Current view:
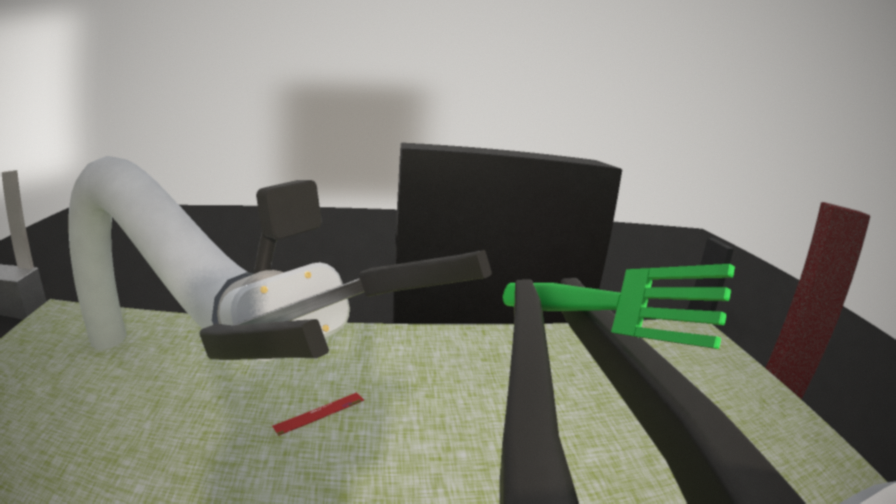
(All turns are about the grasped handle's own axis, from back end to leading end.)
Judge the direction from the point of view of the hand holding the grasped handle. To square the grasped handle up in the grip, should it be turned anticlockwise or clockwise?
anticlockwise

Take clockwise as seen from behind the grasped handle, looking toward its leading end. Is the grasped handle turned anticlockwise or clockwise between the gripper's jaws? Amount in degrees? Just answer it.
19 deg clockwise

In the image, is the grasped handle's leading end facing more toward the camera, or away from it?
away

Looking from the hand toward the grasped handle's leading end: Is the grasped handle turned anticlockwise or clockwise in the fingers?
clockwise
